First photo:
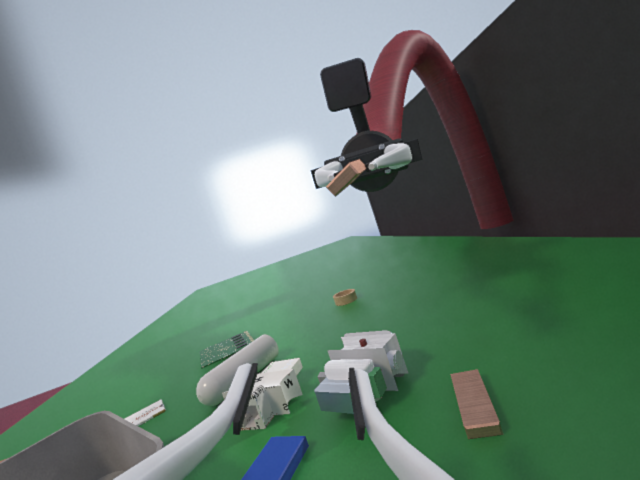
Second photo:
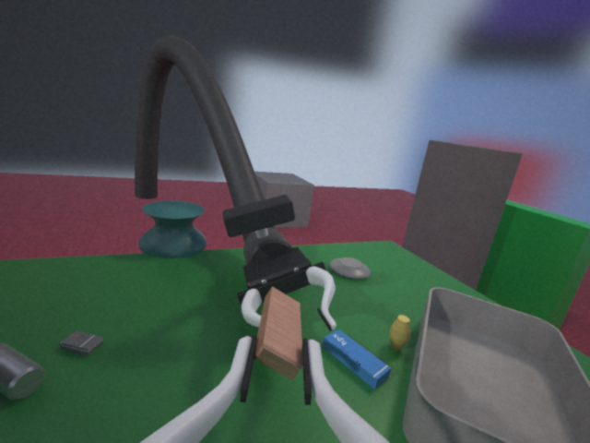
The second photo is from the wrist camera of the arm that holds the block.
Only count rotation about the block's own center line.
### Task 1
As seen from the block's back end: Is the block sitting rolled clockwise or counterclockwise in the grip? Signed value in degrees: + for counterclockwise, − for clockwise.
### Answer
-29
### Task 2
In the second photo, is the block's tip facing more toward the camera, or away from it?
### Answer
Away
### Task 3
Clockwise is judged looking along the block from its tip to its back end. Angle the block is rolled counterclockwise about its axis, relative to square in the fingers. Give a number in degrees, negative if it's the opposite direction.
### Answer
29
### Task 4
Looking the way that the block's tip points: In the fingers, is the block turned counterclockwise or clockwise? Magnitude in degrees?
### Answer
Clockwise, 29°
